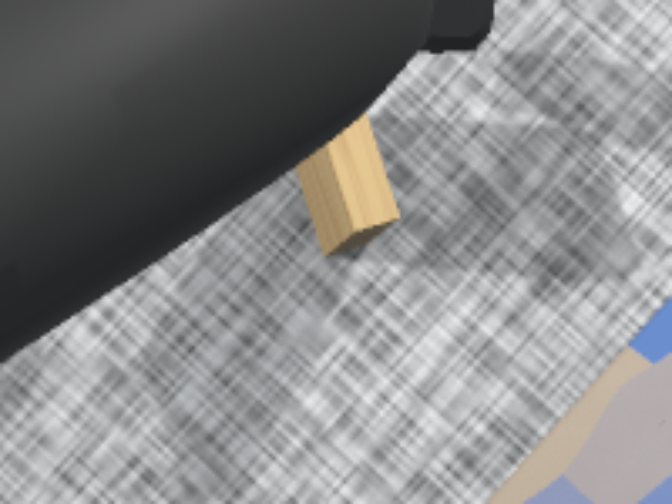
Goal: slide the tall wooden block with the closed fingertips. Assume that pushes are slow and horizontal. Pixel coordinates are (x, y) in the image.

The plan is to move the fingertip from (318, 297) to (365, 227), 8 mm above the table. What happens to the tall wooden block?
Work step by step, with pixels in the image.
In the image, it goes mostly up.
The center of mass is at (338, 169). Projected to the push's height, it's at (326, 181).
The push's line passes right of the center of mass.
Pushing up, right of the center of mass, turns it counterclockwise.
Answer: It slides, and turns counterclockwise by about 30° (seen from above).
